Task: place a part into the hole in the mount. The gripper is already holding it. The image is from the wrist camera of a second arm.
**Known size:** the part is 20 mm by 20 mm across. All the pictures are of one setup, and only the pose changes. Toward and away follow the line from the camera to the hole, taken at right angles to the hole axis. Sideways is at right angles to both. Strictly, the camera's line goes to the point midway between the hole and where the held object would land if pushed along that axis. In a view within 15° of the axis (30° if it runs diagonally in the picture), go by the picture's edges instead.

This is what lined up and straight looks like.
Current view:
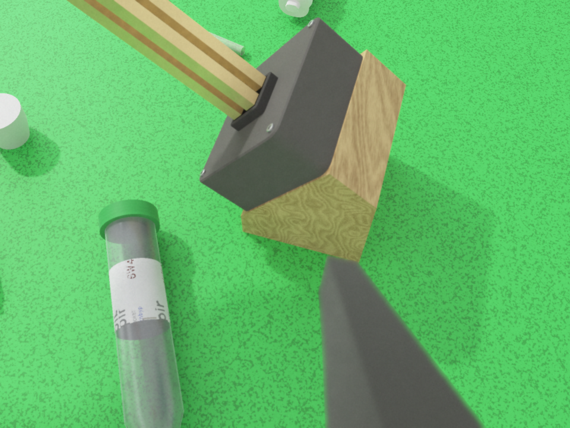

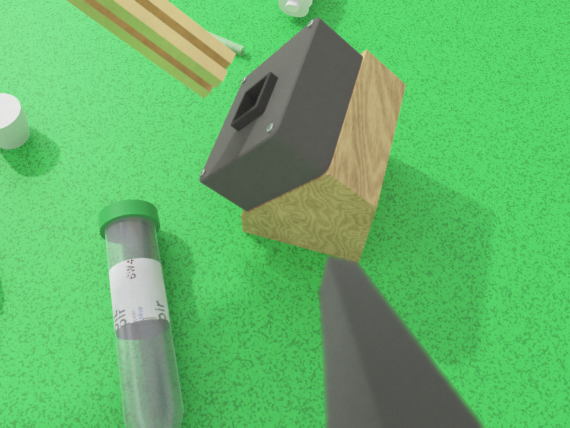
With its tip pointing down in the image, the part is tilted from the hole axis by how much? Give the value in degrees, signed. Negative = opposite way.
0
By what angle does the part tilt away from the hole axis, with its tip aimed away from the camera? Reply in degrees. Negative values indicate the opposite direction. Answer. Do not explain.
0
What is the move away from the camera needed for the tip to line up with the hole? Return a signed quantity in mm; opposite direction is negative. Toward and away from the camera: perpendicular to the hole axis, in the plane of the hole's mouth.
-0.5
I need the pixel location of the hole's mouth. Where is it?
[250, 98]

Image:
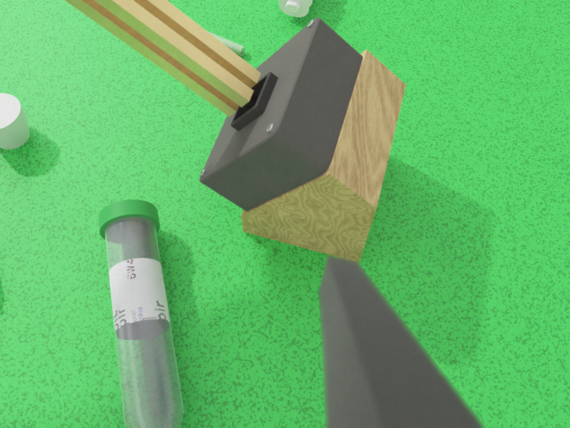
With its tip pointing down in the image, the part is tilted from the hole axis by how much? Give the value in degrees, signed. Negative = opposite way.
0
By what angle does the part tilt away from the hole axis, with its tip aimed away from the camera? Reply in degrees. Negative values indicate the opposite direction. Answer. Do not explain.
0
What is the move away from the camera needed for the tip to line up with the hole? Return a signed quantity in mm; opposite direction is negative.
0.4
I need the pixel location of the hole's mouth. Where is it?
[250, 98]

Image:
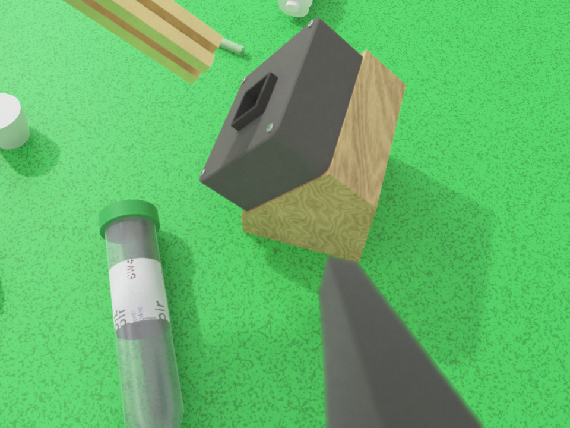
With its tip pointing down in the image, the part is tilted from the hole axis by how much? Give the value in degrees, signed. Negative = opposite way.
-3
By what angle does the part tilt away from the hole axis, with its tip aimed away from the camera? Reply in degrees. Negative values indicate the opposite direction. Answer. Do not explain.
2
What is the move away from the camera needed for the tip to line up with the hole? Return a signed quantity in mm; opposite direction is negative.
5.6
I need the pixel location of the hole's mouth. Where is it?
[250, 98]

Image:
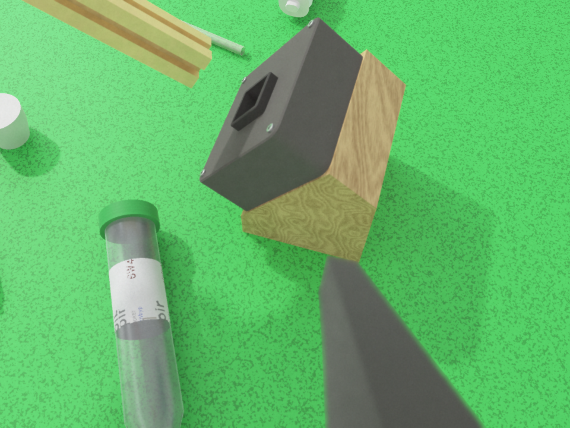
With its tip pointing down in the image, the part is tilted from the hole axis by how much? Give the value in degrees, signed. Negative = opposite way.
-8
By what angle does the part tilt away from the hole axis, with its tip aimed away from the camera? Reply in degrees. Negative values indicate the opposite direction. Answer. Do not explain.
7
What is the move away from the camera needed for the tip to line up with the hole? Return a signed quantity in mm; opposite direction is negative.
-3.9
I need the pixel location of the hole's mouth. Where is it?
[250, 98]

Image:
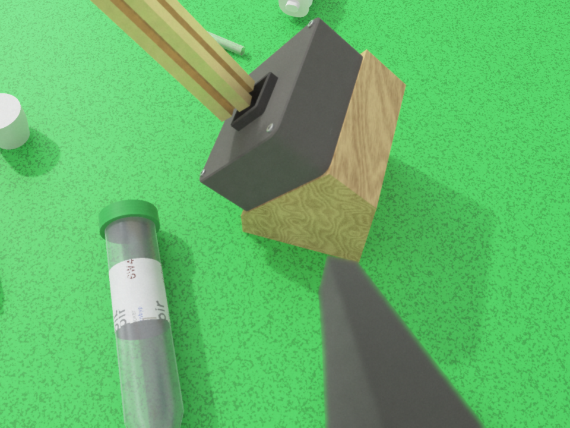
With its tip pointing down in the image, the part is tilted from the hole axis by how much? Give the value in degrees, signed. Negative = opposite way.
8
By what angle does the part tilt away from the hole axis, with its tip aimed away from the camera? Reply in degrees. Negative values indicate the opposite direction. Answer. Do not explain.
10
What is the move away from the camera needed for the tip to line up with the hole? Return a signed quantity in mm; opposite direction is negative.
-5.5
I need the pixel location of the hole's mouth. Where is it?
[250, 98]

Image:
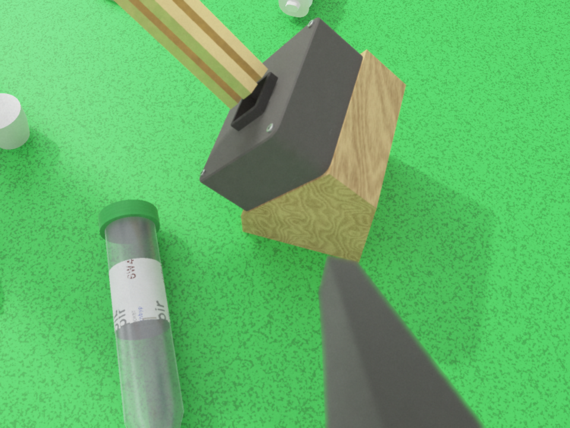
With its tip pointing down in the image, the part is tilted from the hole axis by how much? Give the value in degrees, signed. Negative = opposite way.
7
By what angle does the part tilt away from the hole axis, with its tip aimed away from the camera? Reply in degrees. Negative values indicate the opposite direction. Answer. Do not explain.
-6
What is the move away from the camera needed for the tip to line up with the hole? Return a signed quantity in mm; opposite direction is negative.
4.5
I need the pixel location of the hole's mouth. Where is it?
[250, 98]

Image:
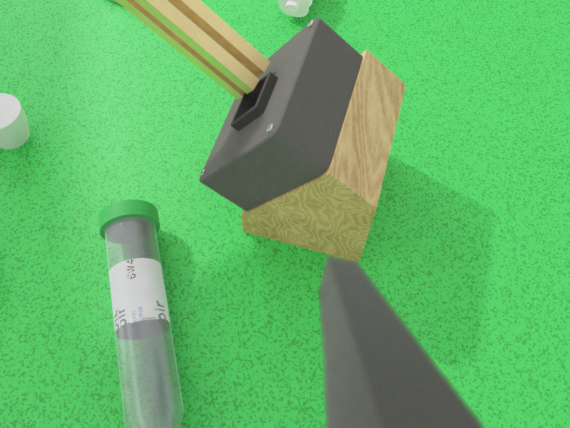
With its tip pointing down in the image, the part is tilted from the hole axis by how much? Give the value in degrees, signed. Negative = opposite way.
3
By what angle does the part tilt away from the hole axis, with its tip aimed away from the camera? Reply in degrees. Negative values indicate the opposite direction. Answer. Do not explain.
-2
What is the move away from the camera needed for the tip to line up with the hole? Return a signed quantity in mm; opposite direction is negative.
-12.9
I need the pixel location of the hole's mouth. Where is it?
[250, 98]
